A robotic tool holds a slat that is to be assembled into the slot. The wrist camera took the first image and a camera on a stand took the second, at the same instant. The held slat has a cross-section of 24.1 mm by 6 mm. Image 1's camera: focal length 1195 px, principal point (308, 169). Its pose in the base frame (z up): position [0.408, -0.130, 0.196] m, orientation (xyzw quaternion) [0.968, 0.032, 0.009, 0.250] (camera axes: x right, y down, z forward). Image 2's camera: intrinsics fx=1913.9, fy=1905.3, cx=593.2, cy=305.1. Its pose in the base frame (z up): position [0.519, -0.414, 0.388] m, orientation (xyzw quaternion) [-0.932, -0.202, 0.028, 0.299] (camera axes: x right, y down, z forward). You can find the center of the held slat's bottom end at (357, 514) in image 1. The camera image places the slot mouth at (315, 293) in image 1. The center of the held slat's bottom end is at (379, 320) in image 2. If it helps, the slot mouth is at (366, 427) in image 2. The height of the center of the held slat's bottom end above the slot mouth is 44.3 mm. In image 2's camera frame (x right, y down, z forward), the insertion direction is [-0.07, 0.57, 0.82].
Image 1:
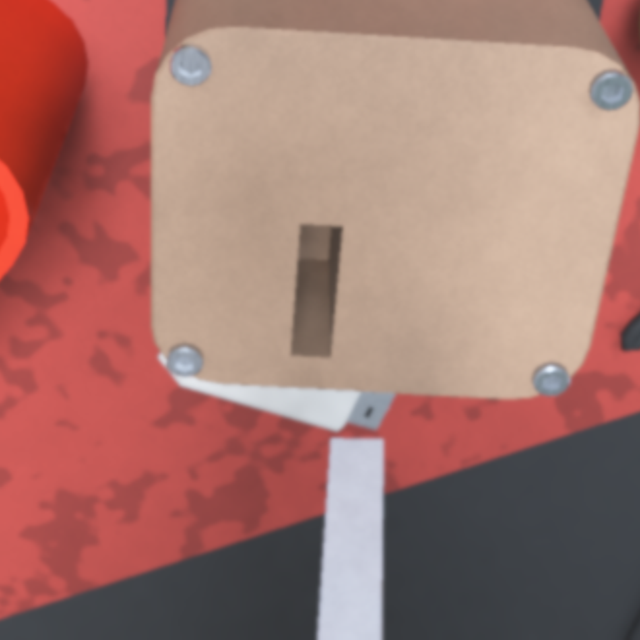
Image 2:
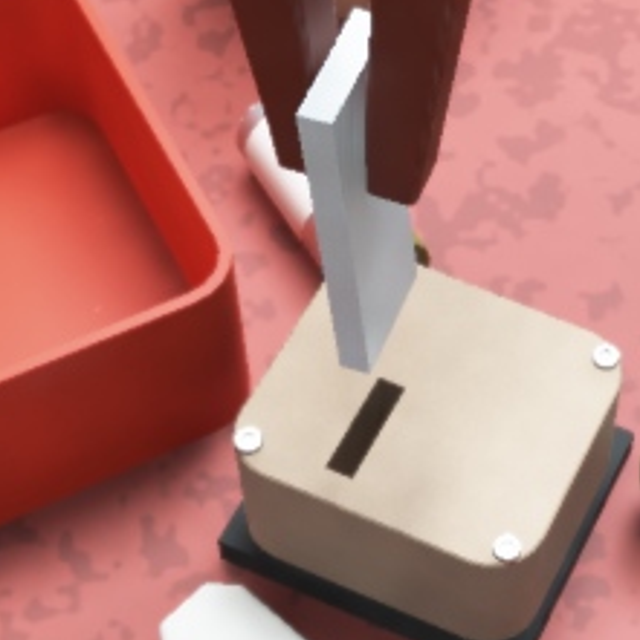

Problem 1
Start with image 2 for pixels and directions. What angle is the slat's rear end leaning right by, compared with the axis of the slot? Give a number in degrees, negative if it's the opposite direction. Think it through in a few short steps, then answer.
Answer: Tip at (379, 320)
50 mm back along its center line: (355, 147)
If it were straight, that would be at (372, 152)
The difference has a component of 17.2 px left
At about 6.05 px/mm, that's 17.2 / 6.05 = 2.8 mm
Its rear end leans asin(2.8 / 50) = 3° that way, so its tip points right
So: -3

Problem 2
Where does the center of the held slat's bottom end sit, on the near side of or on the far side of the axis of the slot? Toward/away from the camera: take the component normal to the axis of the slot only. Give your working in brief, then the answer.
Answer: Image 2: tip at (379, 320), slot at (366, 427)
Image 1: tip at (357, 514), slot at (315, 293)
Let g be the gap along the axis, d the offset away from image 2's camera, and s the offset to the right in image 2
s ≈ 3.6 mm
In image 2 it looks 19.8 mm out along the axis: 0.52 g + 0.86 d - 0.01 s = 19.8
In image 1 it looks 26.7 mm out along the axis: 0.57 g - 0.74 d - 0.34 s = 26.7
Solving: g = 44.2 mm, d = -3.7 mm
So: Near side

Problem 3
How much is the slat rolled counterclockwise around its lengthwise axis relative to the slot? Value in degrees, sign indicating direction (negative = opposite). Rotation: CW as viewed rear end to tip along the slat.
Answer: 5

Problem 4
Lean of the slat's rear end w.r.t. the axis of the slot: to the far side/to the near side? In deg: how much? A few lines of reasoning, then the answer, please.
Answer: If it were straight, the slat would be seen about 34° from end-on
It's seen about 36° from end-on
Its rear end leans 36 - 34 = 2° to the far side, so its tip points to the near side
So: Far side, 2°

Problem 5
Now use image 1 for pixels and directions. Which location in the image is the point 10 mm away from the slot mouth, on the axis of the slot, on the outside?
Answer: (316, 332)

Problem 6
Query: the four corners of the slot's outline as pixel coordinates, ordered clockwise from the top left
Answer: (299, 223), (343, 226), (330, 357), (290, 355)

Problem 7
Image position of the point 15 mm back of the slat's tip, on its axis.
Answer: (354, 614)

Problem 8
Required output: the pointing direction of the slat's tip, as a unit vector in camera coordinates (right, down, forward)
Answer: [0.06, -0.48, 0.87]

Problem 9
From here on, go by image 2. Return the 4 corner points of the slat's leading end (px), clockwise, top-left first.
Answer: (388, 268), (417, 276), (370, 375), (340, 366)

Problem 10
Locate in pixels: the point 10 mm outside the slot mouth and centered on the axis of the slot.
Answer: (364, 401)

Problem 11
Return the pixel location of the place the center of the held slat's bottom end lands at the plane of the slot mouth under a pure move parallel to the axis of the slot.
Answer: (384, 440)

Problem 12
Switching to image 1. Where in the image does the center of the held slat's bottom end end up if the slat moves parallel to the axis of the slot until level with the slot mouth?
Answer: (346, 301)
